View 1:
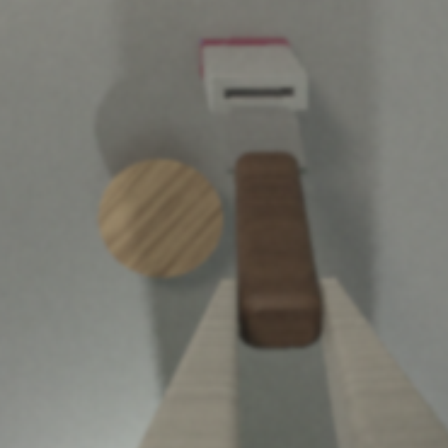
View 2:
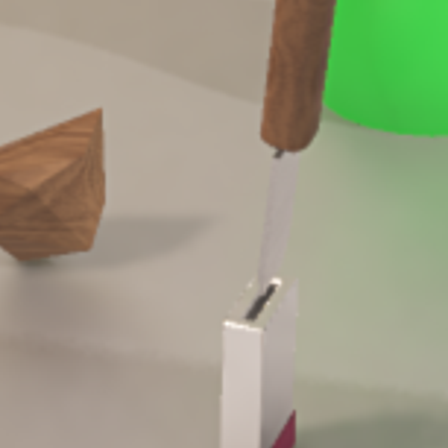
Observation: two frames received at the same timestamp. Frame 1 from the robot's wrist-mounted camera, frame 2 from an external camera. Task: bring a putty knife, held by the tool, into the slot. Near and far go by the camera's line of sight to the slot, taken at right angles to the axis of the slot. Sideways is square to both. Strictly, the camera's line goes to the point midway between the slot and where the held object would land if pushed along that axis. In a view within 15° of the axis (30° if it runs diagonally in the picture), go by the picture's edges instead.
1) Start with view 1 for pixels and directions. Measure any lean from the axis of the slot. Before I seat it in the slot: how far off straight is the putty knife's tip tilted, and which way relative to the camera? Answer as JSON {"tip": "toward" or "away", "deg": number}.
{"tip": "toward", "deg": 4}
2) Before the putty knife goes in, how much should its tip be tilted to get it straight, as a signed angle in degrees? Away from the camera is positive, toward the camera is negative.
+4°
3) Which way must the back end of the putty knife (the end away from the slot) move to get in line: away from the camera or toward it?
Toward it
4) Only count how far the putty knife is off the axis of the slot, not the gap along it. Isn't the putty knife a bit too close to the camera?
No
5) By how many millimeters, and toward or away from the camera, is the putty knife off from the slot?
2.1 mm away from the camera.
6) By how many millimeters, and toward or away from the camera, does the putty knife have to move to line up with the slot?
2.1 mm toward the camera.
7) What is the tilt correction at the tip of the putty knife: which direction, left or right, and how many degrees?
Left, 6°
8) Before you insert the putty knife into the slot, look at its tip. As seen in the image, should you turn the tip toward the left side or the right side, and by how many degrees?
The left side, 6 degrees
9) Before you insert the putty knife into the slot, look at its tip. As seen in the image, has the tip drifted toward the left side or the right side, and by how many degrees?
The right side, 6 degrees
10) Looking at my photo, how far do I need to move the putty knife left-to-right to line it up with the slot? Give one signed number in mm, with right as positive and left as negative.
+1.1 mm
